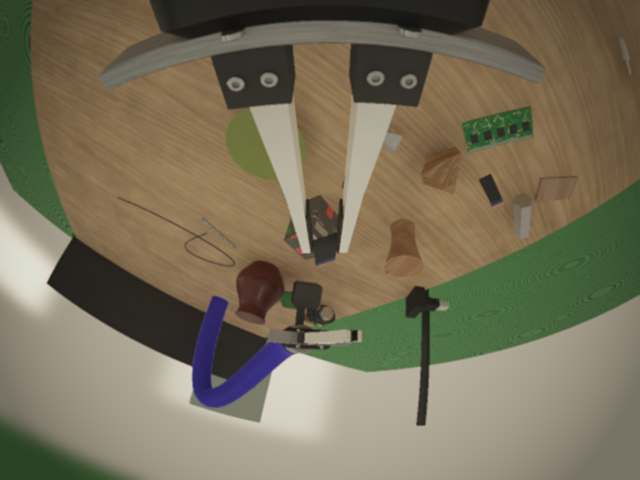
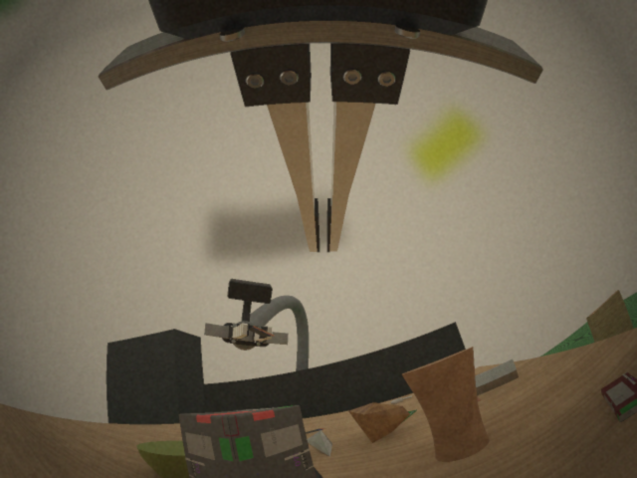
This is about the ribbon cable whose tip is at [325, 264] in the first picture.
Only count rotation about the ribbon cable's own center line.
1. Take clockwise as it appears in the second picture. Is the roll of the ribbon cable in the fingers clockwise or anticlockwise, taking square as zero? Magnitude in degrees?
Clockwise, 19°

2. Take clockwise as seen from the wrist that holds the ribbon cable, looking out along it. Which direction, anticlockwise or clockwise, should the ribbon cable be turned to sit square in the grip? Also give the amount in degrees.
Clockwise, 19°
